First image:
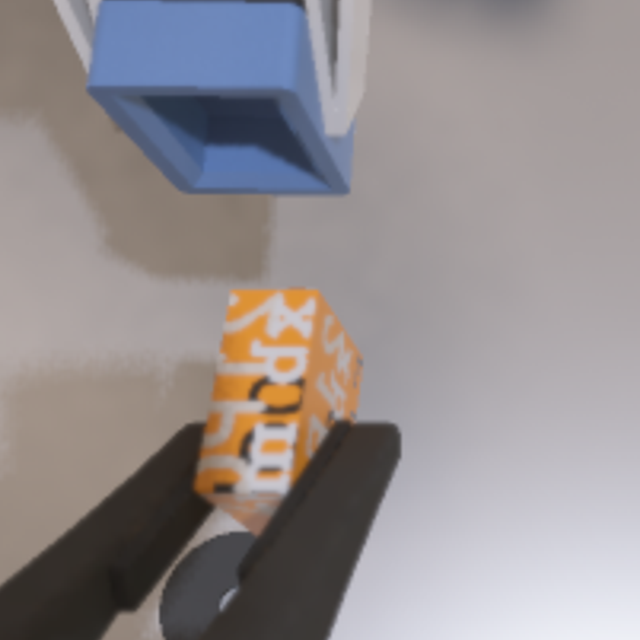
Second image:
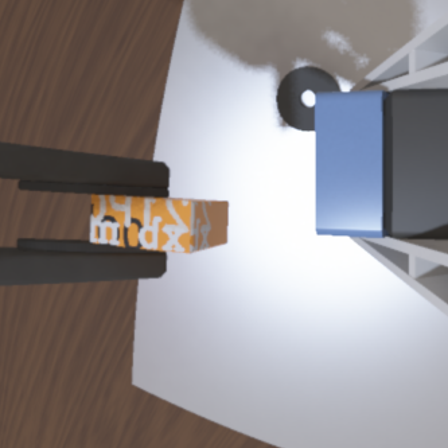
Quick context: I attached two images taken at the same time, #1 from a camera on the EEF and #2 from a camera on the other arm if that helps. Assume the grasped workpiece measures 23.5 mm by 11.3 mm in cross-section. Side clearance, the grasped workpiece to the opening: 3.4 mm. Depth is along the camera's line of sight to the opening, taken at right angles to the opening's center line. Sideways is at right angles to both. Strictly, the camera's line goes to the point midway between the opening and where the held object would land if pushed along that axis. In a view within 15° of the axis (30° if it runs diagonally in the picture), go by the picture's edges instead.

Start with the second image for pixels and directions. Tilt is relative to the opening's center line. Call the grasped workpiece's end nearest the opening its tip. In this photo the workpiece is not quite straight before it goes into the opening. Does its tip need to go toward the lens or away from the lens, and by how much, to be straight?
Toward the lens, 9°
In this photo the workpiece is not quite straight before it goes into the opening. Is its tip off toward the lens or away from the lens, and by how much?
Away from the lens, 9°
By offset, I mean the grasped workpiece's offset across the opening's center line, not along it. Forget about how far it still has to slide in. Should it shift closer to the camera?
No
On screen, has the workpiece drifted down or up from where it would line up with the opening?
Down
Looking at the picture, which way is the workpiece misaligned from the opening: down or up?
Down
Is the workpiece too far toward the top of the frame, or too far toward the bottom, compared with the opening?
Too far toward the bottom
